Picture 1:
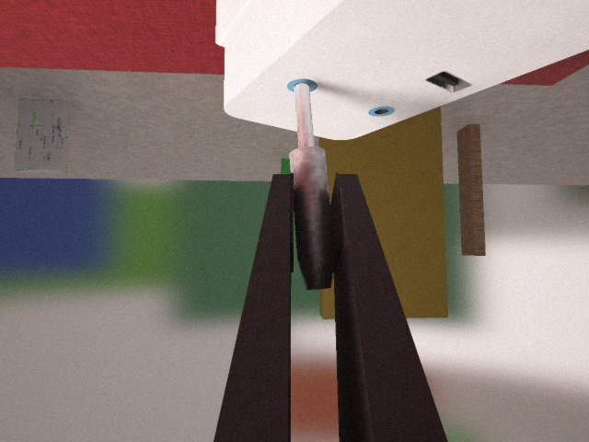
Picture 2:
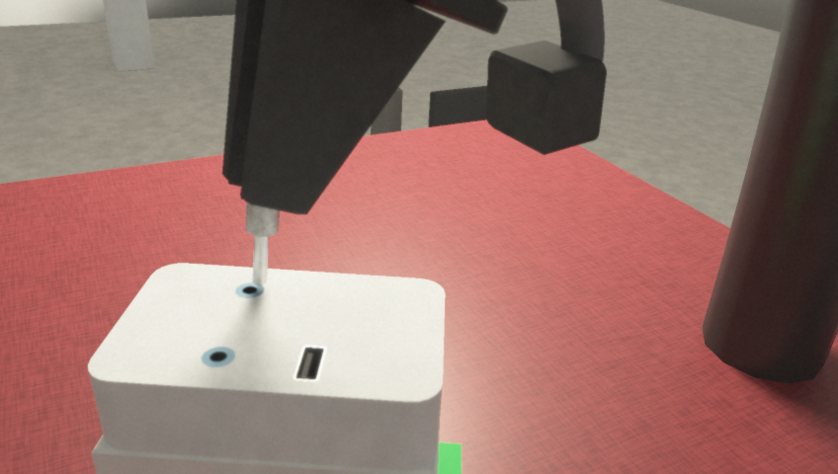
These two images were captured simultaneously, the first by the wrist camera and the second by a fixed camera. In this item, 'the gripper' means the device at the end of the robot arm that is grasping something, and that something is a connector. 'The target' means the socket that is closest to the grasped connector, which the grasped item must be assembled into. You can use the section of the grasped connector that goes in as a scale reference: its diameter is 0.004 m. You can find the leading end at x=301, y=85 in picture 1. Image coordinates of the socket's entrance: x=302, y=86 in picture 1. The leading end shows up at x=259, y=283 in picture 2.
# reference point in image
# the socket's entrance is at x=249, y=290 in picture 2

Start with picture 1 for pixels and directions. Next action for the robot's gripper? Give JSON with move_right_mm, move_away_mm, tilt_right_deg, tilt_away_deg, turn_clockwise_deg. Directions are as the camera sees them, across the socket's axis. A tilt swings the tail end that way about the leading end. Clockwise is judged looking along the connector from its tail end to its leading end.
{"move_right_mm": 0.2, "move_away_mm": 3.1, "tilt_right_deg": -4, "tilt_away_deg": 4, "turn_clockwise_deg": 0}
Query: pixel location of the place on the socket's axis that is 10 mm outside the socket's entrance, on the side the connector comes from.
x=302, y=123
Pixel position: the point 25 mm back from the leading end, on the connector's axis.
x=309, y=180
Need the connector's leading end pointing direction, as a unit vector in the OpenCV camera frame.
[-0.08, -0.98, 0.16]
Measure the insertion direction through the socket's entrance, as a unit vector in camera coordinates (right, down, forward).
[0.00, -1.00, 0.08]
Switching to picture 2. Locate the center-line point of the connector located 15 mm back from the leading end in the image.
x=261, y=238
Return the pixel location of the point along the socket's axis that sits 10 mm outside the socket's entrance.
x=247, y=259
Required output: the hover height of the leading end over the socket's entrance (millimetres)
1 mm
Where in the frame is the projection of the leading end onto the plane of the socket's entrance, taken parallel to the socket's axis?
x=259, y=287
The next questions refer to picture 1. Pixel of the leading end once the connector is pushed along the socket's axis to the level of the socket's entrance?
x=301, y=80
